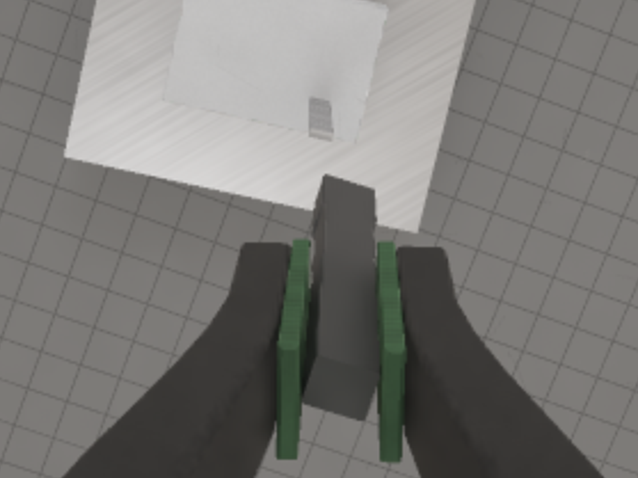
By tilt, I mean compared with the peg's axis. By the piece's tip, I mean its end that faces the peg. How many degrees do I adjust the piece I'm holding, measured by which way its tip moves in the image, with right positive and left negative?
-2°
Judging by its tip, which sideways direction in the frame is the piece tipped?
Right
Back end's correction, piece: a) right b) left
a
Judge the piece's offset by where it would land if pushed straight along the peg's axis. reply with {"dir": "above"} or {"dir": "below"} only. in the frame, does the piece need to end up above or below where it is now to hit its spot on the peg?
{"dir": "below"}
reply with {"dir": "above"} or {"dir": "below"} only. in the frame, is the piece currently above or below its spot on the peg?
{"dir": "above"}
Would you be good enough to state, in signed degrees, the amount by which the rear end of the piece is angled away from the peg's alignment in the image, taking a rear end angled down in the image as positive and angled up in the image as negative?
+2°
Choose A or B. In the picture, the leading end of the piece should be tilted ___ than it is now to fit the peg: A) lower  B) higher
A
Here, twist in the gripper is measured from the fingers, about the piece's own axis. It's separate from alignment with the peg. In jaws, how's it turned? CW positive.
+16°
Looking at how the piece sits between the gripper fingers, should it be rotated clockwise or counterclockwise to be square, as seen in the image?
Counterclockwise
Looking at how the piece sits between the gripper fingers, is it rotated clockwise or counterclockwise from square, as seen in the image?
Clockwise
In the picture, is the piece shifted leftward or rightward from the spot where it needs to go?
It's shifted rightward.
